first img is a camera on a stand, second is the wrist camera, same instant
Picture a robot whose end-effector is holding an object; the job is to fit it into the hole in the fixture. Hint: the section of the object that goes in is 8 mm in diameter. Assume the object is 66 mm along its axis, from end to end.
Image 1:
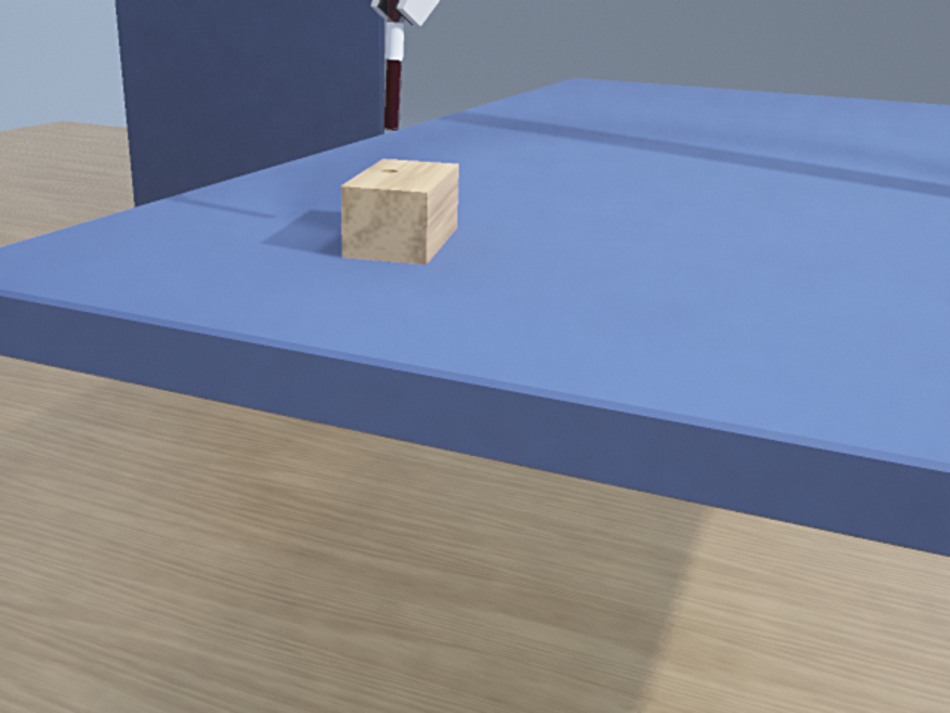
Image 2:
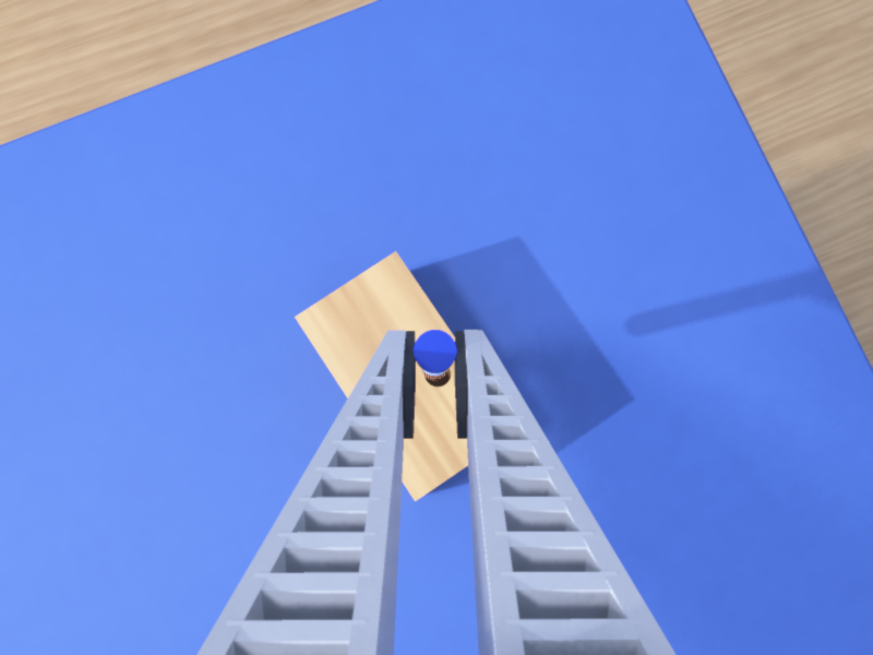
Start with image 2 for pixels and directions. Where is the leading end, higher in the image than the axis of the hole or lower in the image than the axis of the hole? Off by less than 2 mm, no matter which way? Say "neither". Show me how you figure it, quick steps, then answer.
Leading end at [434, 367], hole at [437, 373]
Gap along the axis ≈ 20.3 mm
Pushed straight in, it lands at [434, 374]
Its miss has a component of 0.6 px toward the bottom of the picture
Scale that way ≈ 3.03 px/mm
Offset = 0.6 / 3.03 = 0.2 mm
Answer: neither
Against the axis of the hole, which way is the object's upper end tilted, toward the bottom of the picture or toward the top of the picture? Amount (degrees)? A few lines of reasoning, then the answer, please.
Leading end at [434, 367]
50 mm back along its center line: [435, 355]
If it were straight, that would be at [434, 344]
The difference has a component of 11.2 px toward the bottom of the picture
At about 4.06 px/mm, that's 11.2 / 4.06 = 2.8 mm
Its upper end leans asin(2.8 / 50) = 3° that way, so its leading end points toward the top of the picture
Answer: Down, 3°
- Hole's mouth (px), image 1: [389, 171]
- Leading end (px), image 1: [390, 129]
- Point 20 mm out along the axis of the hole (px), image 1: [389, 129]
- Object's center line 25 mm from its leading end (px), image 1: [393, 75]
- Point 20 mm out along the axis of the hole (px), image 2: [437, 366]
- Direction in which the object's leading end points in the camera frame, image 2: [0.00, 0.10, 0.99]
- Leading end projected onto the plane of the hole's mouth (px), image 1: [390, 171]
